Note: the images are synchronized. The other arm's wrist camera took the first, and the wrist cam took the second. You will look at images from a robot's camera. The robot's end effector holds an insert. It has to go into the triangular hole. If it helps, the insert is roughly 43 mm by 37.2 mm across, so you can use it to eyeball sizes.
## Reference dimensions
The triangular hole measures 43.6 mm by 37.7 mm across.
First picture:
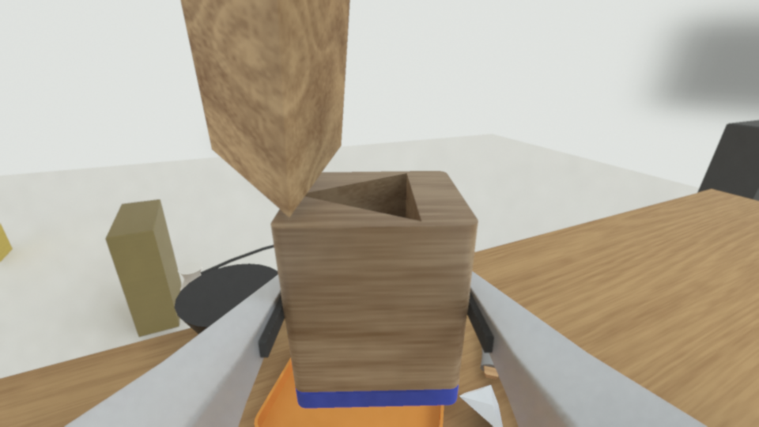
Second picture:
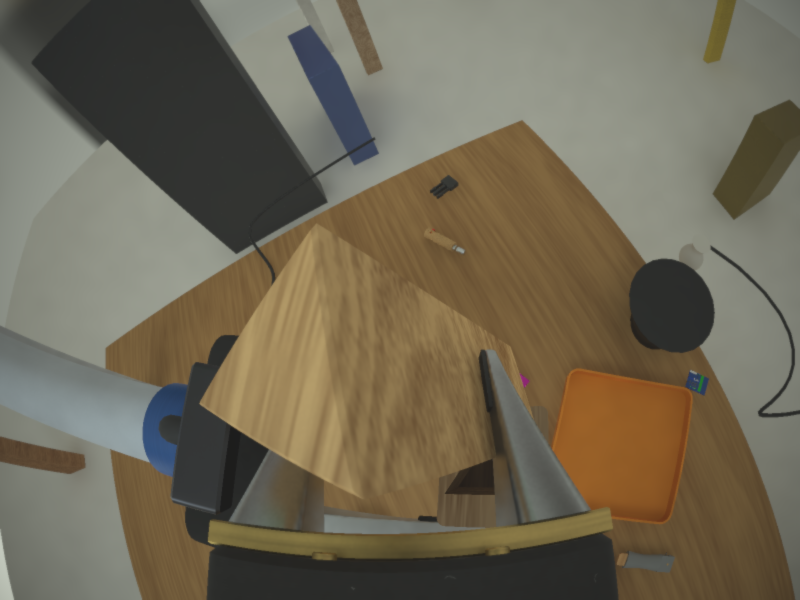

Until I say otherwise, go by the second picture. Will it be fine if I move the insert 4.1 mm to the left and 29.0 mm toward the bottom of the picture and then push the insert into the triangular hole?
No. Tilt the insert's tail end 16.3° to the right and 6.2° toward the top of the picture, pivoting on its tip. Roll it 14.1° anticlockwise, as seen from its tail end. Then make that move, and push it straight in.
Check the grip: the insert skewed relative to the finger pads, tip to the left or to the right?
Right
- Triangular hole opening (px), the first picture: (374, 193)
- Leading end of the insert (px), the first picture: (282, 169)
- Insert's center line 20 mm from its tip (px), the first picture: (278, 109)
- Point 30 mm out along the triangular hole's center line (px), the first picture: (372, 96)
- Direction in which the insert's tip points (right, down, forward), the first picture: [-0.12, 0.76, 0.63]
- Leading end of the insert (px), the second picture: (499, 401)
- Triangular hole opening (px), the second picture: (493, 467)
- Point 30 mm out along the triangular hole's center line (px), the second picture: (492, 468)
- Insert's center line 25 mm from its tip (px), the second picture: (481, 399)
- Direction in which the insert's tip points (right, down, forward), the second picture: [0.51, 0.28, 0.81]
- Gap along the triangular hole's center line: 8.0 mm
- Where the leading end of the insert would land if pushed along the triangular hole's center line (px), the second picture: (499, 404)
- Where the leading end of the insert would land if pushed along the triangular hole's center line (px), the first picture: (285, 192)
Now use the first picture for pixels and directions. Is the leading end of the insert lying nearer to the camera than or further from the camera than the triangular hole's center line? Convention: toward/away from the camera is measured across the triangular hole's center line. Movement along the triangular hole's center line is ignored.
Further
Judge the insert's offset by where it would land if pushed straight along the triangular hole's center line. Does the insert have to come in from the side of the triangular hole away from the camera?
Yes
